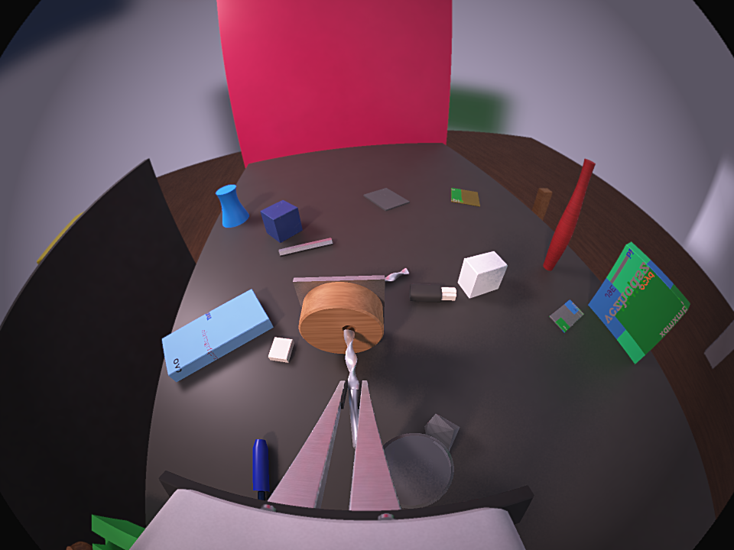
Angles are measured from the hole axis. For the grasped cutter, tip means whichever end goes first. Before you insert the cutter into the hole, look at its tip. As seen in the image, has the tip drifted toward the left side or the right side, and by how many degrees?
The left side, 6 degrees
